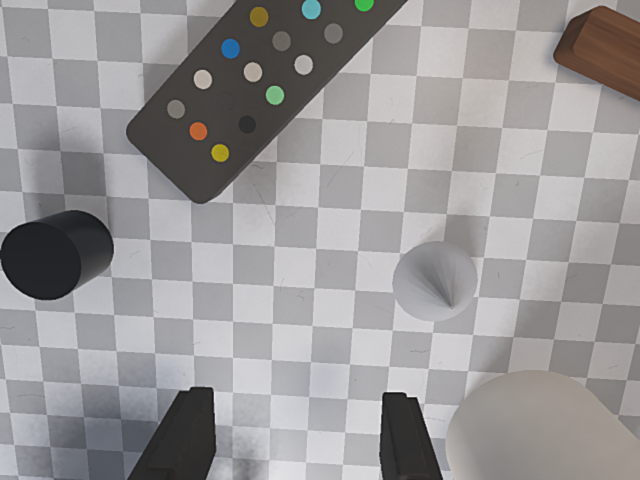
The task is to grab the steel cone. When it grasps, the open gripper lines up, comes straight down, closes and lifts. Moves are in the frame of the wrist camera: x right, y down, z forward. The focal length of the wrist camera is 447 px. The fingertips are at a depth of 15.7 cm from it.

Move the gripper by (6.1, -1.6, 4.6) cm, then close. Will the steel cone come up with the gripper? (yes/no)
no
